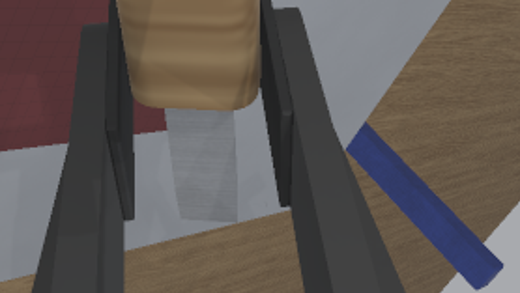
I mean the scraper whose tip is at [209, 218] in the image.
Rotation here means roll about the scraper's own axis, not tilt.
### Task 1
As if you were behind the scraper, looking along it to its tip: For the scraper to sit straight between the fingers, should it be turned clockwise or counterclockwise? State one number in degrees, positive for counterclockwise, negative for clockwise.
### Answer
11
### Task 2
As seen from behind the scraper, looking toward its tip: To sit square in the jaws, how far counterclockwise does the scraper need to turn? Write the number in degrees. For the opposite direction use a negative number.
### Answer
11
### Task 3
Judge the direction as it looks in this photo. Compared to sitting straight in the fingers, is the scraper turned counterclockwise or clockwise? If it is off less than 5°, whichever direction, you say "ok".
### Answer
Clockwise
